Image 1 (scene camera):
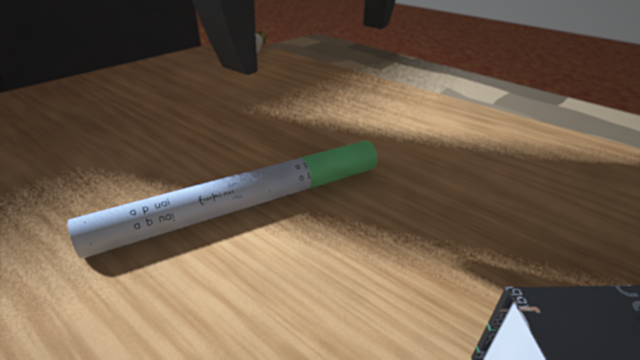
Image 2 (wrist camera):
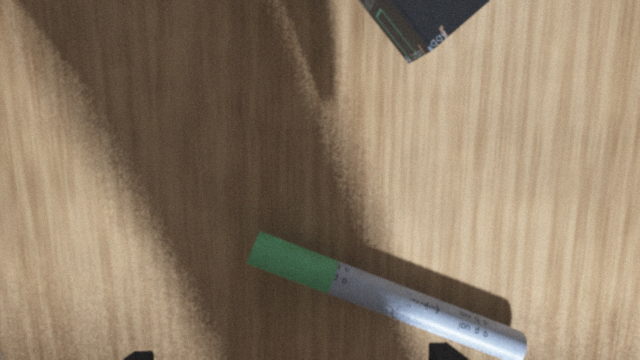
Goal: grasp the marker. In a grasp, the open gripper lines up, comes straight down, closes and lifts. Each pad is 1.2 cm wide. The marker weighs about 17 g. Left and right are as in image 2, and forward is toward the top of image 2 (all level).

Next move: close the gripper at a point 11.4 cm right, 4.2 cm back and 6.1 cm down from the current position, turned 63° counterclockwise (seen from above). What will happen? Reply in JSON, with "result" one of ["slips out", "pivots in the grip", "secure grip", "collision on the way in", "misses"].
{"result": "misses"}
